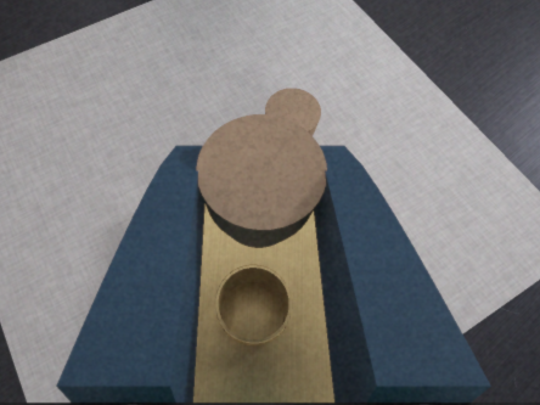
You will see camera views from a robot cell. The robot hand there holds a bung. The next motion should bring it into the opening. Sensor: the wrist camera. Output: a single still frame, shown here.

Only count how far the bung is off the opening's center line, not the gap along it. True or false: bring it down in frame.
True
